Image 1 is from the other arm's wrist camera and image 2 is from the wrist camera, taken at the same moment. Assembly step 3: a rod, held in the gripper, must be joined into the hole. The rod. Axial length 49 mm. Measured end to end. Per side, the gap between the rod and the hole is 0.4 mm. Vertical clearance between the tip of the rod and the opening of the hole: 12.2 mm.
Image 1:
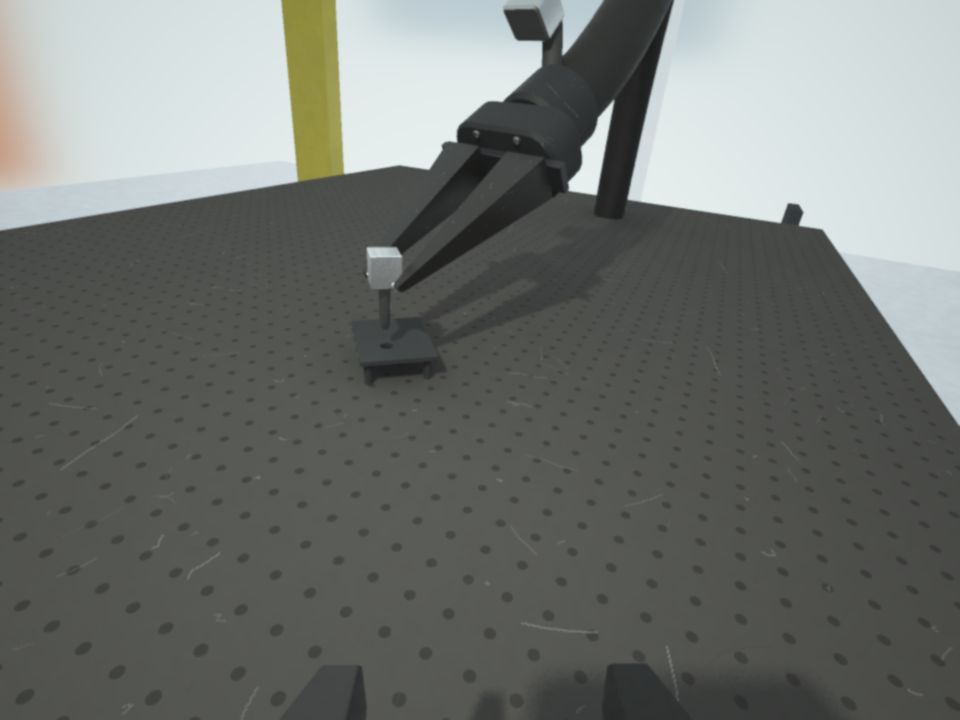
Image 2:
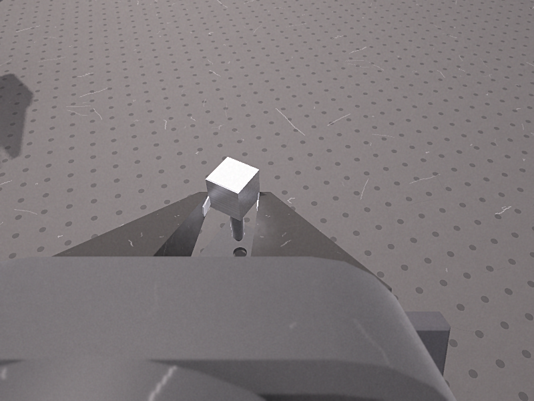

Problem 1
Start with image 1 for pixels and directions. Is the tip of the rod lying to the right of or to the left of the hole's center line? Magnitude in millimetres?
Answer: left, 0.6 mm
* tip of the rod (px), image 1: x=385, y=328
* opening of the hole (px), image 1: x=386, y=345
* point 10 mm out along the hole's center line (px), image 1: x=386, y=331
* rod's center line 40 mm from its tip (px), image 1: x=384, y=266
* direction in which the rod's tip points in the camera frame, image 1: [-0.08, 0.88, 0.47]
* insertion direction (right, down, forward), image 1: [-0.08, 0.88, 0.47]
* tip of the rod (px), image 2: x=238, y=238
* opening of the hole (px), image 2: x=239, y=252
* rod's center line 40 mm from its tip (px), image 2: x=233, y=187
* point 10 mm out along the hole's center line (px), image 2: x=238, y=242
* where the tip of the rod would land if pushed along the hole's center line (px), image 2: x=239, y=251
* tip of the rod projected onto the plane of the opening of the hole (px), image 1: x=385, y=346
